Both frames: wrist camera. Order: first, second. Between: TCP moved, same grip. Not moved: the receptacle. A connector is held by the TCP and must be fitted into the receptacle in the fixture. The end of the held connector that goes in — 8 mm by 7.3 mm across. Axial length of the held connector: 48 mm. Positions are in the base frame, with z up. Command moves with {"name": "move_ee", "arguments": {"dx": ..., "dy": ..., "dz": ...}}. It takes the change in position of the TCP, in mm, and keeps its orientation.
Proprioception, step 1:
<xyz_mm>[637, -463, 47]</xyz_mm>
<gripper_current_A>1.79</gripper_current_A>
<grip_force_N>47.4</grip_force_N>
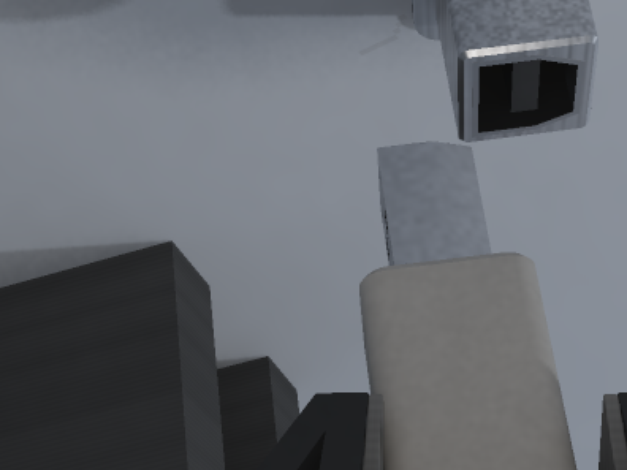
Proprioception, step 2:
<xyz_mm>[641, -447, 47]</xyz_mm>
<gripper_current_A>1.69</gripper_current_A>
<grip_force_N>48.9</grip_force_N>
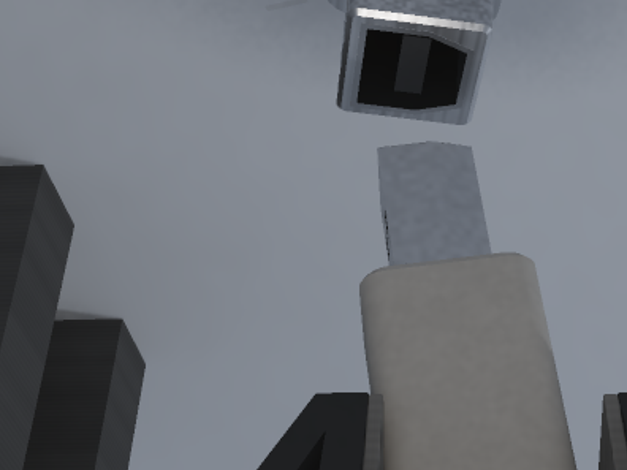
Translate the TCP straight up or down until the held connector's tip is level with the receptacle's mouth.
{"name": "move_ee", "arguments": {"dx": 0, "dy": 0, "dz": -6}}
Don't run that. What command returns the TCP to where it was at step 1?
{"name": "move_ee", "arguments": {"dx": -4, "dy": -16, "dz": 0}}
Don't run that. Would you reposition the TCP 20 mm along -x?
{"name": "move_ee", "arguments": {"dx": -20, "dy": 0, "dz": 0}}
